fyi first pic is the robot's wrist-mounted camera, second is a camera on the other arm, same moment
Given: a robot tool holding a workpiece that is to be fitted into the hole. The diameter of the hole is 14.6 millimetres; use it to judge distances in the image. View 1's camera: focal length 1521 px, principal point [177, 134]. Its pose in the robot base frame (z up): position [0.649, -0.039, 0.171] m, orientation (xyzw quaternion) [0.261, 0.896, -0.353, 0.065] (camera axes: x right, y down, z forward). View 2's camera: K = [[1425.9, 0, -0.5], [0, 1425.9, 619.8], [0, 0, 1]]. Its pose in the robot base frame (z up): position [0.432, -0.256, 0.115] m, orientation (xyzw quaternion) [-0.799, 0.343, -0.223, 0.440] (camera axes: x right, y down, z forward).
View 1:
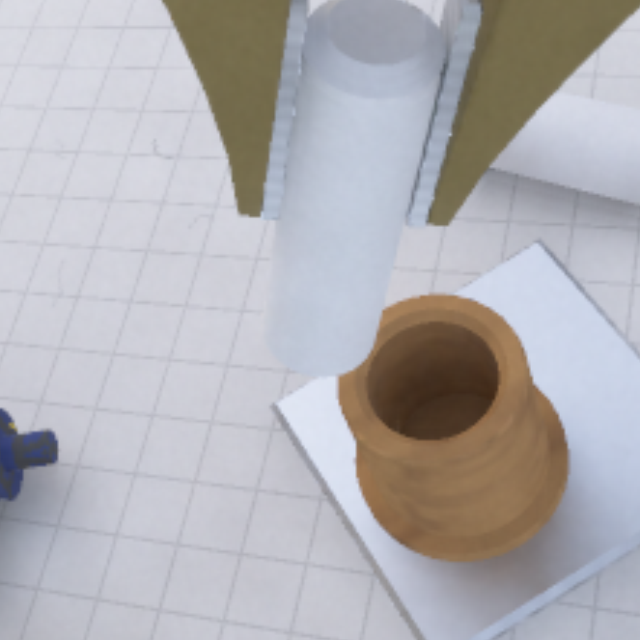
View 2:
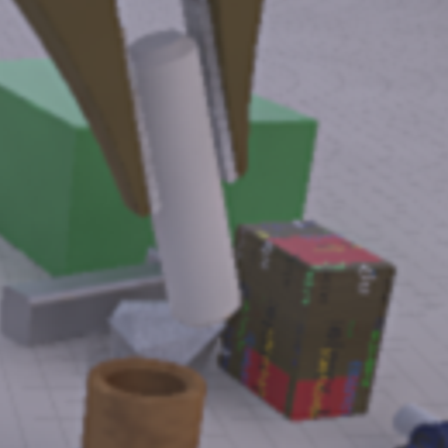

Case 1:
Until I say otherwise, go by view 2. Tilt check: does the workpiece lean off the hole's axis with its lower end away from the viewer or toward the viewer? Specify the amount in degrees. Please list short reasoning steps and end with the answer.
If it were straight, the workpiece would be seen about 72° from end-on
It's seen about 62° from end-on
Its rear end leans 72 - 62 = 10° toward the viewer, so its lower end points away from the viewer
=> away, 10 deg

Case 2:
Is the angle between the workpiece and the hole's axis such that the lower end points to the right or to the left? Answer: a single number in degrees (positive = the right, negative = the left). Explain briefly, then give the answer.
Lower end at [207, 316]
30 mm back along its center line: [176, 150]
If it were straight, that would be at [231, 137]
The difference has a component of 52.9 px to the left
At about 6.24 px/mm, that's 52.9 / 6.24 = 8.5 mm
Its rear end leans asin(8.5 / 30) = 16° that way, so its lower end points to the right
=> 16

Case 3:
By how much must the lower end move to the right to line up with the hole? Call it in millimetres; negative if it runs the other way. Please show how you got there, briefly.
Lower end at [207, 316], hole at [147, 378]
Gap along the axis ≈ 10.6 mm
Pushed straight in, it lands at [199, 373]
Its miss has a component of 51.5 px to the right
Scale that way ≈ 5.73 px/mm
Offset = 51.5 / 5.73 = 9.0 mm
=> -9.0

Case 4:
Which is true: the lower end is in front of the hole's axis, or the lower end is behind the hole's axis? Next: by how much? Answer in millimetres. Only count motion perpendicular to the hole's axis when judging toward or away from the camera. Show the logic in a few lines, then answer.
View 2: lower end at [207, 316], hole at [147, 378]
View 1: lower end at [316, 336], hole at [430, 374]
Let g be the gap along the axis, d the offset away from view 2's camera, and s the offset to the right in view 2
s ≈ 9.0 mm
In view 2 it looks 11.5 mm out along the axis: 0.93 g + 0.36 d - 0.01 s = 11.5
In view 1 it looks 7.5 mm out along the axis: 0.5 g - 0.64 d + 0.58 s = 7.5
Solving: g = 10.6 mm, d = 4.7 mm
=> behind, 4.7 mm
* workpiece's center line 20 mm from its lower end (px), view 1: [338, 226]
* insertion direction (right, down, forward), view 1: [0.30, 0.60, 0.74]
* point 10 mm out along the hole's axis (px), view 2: [153, 322]
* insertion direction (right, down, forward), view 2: [-0.05, 0.86, 0.51]
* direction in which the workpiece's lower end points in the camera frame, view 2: [0.25, 0.76, 0.60]
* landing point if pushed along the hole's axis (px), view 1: [338, 384]
